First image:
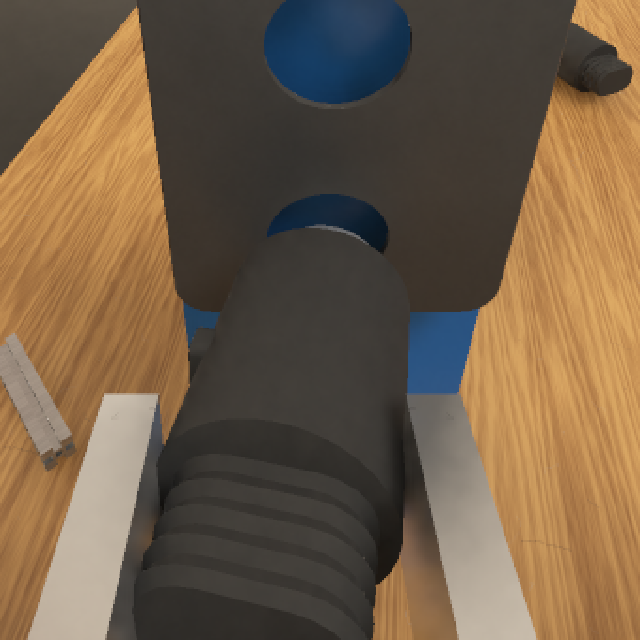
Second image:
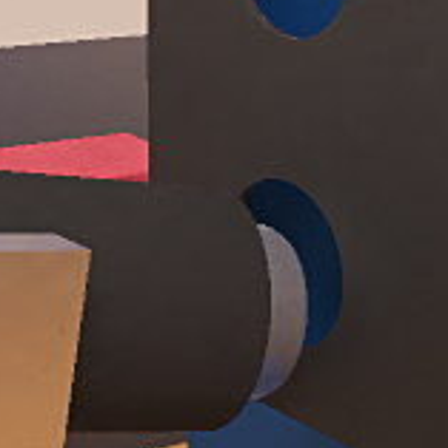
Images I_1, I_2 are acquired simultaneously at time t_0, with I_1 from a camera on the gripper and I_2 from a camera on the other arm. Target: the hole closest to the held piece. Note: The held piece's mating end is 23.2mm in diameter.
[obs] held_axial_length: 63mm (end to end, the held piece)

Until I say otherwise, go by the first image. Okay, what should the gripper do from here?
Swing the held piece's back end 11° to the right and 13° further from the camera, pivoting on its tip. Shift the held piece 0.6 mm to the right and 6.0 mm nearer to the camera. Then push it straight in.
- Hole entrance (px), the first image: [327, 239]
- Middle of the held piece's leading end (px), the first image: [327, 274]
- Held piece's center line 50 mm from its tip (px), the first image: [269, 531]
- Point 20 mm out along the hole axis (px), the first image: [334, 329]
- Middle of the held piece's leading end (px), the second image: [262, 311]
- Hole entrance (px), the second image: [282, 264]
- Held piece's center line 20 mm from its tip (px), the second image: [126, 306]
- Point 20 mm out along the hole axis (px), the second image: [161, 295]
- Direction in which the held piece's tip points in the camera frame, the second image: [0.89, 0.05, 0.45]
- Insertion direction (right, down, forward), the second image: [0.80, -0.20, 0.56]
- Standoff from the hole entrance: 3.3 mm
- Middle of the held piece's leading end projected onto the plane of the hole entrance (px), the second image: [280, 306]
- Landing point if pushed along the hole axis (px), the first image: [326, 261]
